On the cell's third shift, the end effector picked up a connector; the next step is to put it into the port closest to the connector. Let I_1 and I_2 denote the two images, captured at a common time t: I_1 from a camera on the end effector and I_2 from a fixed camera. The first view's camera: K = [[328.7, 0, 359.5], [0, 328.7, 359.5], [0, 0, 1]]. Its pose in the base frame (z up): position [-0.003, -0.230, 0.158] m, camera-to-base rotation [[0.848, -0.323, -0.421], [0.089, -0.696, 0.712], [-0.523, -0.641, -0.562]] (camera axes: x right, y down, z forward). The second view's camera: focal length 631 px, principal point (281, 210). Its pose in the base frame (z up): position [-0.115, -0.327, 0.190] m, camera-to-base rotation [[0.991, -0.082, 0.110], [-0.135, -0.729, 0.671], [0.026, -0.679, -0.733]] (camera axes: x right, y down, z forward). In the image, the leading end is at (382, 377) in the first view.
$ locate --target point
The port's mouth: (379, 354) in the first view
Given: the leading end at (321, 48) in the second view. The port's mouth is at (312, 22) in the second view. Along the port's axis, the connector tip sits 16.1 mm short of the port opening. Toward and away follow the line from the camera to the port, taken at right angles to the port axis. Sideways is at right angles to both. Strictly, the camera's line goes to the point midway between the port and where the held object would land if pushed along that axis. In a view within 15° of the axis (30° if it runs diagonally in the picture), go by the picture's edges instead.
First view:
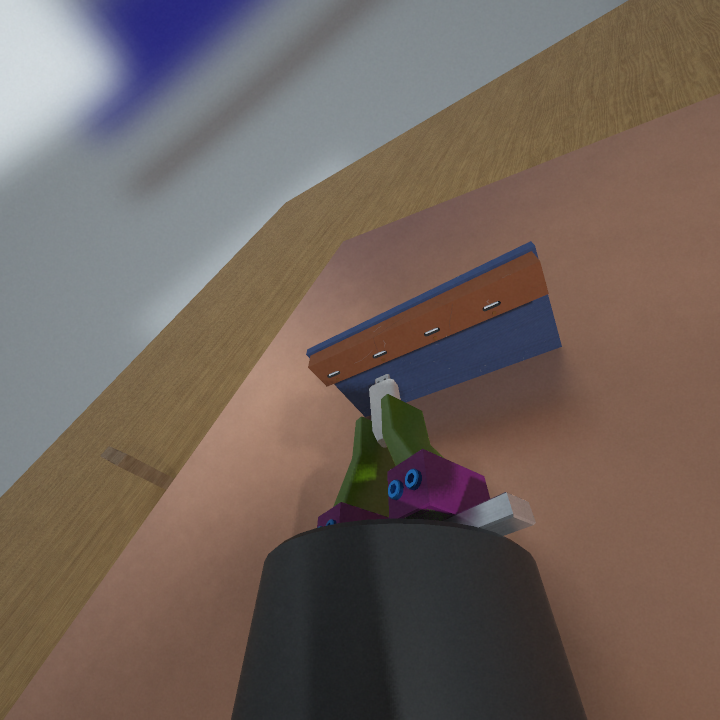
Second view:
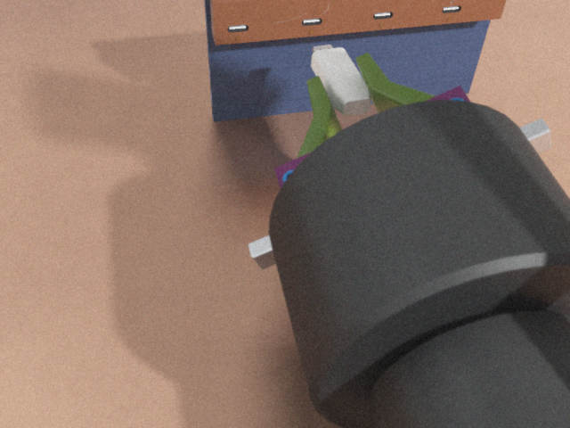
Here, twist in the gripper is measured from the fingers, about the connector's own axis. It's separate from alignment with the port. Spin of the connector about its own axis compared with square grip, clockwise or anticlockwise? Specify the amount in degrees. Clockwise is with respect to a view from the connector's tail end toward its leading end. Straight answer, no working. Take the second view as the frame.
25 deg clockwise
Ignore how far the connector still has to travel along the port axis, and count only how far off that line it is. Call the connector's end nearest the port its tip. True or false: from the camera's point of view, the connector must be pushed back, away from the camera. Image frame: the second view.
False
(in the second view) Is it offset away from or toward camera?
Away
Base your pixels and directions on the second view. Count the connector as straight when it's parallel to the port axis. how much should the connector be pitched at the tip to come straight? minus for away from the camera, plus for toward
-2°
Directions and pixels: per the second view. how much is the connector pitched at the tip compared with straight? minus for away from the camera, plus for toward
+2°
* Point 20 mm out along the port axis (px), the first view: (380, 381)
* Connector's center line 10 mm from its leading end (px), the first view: (384, 391)
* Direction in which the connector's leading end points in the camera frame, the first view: [-0.04, -0.64, 0.77]
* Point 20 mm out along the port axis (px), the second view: (324, 49)
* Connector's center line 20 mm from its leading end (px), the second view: (338, 77)
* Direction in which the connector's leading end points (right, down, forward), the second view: [-0.28, -0.71, 0.65]
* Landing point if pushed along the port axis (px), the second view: (311, 26)
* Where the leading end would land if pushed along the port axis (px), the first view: (381, 356)
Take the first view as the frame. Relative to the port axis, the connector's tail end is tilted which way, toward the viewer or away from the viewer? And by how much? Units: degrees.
2 deg toward
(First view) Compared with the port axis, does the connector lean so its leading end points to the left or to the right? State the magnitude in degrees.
4 deg left
